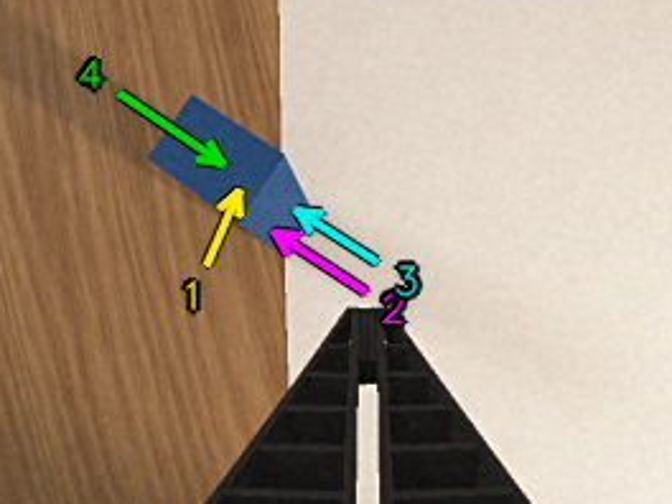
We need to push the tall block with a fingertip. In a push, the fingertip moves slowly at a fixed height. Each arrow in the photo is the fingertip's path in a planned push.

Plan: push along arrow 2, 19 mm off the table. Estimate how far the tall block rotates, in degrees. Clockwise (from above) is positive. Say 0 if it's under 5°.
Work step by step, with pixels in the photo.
The push goes from [364, 290] to [275, 232].
In the photo, it goes mostly left.
The center of mass is at [245, 189]. Projected to the push's height, it's at [260, 205].
The push's line passes below the center of mass.
Pushing left, below the center of mass, turns it clockwise.
Answer: 12
